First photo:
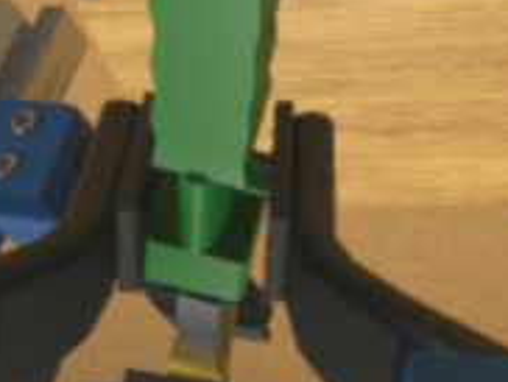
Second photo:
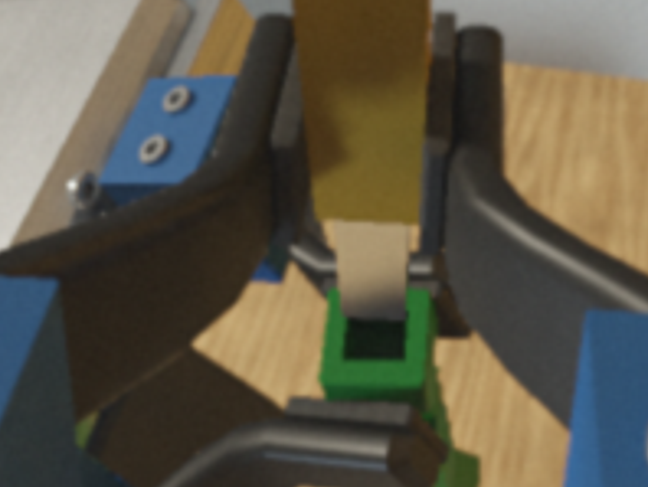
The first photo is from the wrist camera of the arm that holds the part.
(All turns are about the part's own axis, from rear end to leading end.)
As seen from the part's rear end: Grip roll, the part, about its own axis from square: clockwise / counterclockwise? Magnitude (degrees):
Clockwise, 10°

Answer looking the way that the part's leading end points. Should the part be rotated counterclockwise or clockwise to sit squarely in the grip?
Counterclockwise

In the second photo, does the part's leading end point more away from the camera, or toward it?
Toward
